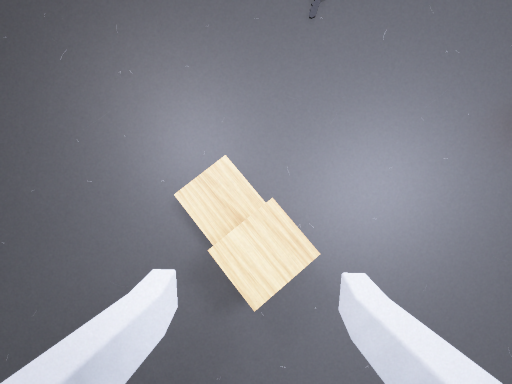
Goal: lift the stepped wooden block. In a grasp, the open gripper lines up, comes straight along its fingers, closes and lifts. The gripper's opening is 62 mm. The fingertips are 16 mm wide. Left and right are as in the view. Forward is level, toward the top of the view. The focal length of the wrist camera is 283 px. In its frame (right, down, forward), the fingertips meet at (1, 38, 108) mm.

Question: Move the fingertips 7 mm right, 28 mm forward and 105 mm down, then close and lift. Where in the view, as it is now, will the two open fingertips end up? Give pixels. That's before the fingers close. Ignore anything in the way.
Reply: (226, 233) and (308, 234)

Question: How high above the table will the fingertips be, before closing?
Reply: 38 mm

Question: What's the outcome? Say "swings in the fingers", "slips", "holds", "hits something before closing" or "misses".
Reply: hits something before closing

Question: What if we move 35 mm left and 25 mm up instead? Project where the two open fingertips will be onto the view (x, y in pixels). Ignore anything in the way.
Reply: (35, 299) and (244, 303)
